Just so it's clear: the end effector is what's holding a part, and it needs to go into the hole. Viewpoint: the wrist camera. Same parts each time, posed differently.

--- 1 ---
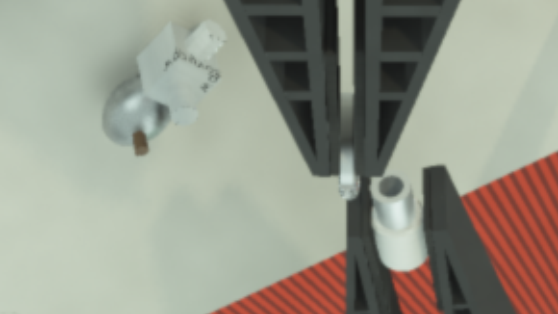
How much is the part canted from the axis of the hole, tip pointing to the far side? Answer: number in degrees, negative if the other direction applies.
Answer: 7

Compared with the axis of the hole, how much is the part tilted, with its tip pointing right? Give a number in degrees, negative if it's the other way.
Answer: -7
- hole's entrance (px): [390, 186]
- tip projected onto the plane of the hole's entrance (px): [354, 209]
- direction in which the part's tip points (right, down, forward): [-0.02, 0.33, 0.94]

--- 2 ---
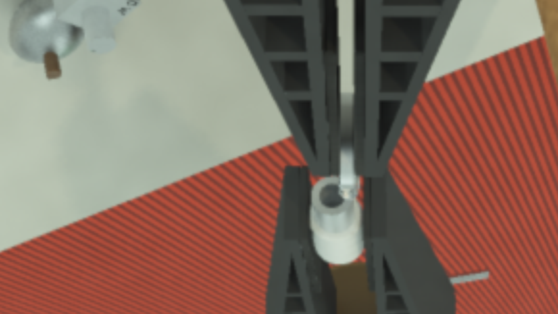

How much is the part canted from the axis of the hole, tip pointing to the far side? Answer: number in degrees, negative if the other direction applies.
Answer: -5

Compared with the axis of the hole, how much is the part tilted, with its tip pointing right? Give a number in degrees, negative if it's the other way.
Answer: -3
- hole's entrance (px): [332, 195]
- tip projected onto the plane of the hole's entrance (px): [349, 195]
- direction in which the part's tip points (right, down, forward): [-0.02, 0.33, 0.94]

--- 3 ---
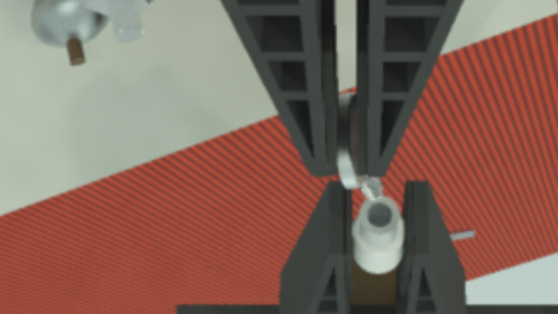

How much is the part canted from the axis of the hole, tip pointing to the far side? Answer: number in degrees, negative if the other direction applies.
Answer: -10

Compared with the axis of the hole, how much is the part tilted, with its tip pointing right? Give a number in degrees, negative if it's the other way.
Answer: 14
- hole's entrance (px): [379, 215]
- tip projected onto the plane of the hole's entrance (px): [373, 207]
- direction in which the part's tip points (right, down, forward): [0.21, 0.34, 0.92]

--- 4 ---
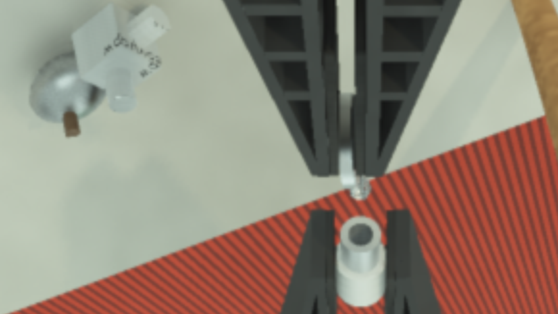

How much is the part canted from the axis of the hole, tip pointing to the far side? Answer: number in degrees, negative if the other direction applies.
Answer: 0

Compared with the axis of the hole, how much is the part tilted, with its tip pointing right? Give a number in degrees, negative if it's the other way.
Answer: 6
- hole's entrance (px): [360, 234]
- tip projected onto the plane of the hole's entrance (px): [360, 219]
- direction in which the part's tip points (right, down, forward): [0.09, 0.33, 0.94]

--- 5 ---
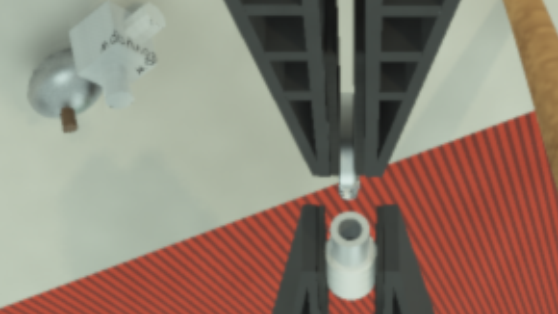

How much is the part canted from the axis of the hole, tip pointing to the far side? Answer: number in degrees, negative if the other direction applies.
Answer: 0

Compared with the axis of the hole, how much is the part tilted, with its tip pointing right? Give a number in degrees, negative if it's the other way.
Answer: 0
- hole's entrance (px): [350, 229]
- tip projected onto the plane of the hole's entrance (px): [350, 229]
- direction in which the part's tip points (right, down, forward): [-0.02, 0.33, 0.94]

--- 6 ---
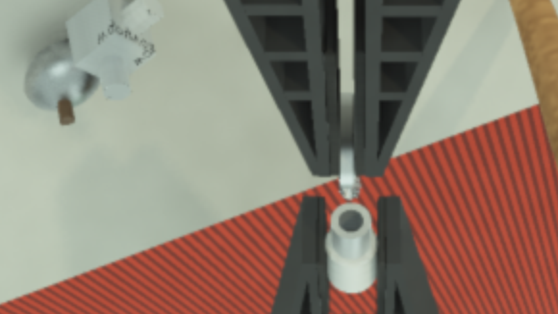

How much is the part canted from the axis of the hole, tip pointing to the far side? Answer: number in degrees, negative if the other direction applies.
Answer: 0

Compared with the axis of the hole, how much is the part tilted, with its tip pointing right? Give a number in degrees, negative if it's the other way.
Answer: 0
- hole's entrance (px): [350, 220]
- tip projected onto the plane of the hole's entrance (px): [350, 218]
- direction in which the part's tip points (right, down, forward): [-0.01, 0.33, 0.94]

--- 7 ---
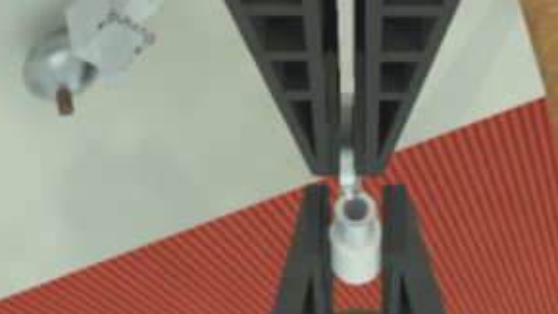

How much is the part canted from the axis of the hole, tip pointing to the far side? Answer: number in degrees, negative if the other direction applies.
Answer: 0

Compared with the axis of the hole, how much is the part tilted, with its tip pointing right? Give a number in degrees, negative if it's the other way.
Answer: 0
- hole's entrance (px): [355, 209]
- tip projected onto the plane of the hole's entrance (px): [350, 206]
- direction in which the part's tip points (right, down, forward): [0.00, 0.33, 0.94]

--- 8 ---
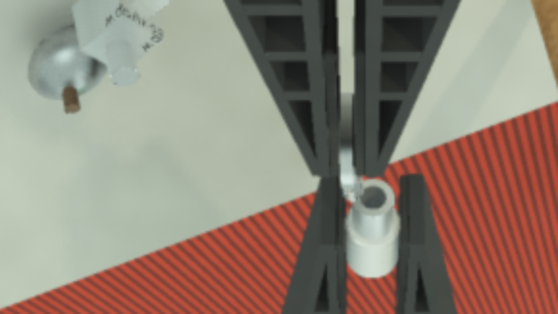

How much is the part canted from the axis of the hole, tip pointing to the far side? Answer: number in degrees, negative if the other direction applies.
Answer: 0

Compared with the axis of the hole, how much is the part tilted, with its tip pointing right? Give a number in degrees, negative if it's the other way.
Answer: 2
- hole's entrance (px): [373, 197]
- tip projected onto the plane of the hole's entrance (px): [353, 193]
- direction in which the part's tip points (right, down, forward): [0.02, 0.35, 0.94]
